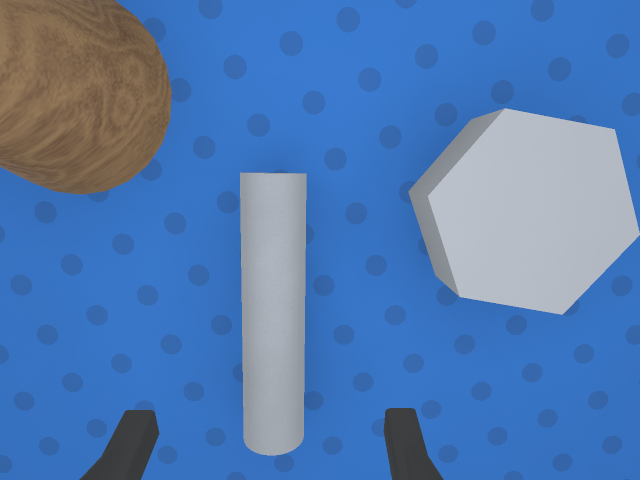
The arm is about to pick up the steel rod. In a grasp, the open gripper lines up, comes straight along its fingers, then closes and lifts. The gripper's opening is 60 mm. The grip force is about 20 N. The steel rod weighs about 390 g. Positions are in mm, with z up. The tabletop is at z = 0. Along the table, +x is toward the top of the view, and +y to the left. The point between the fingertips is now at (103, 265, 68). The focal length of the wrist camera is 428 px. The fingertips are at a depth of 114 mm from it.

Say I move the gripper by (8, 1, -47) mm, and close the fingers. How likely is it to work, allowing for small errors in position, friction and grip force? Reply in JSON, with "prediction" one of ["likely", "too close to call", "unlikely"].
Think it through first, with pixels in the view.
Open fingertips: (199, 327) and (361, 326)
Their height above the table: 21 mm
Way in: clear.
The fingers overlap it by 4 mm from their tips.
They meet a corner or a slope.
That's too steep for friction to hold.
Answer: {"prediction": "unlikely"}

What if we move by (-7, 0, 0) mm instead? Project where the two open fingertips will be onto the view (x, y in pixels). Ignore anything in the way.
(159, 444) and (383, 443)

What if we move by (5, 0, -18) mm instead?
(178, 374) and (375, 373)

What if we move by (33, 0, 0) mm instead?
(149, 301) and (387, 300)

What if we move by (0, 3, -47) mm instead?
(195, 348) and (356, 347)
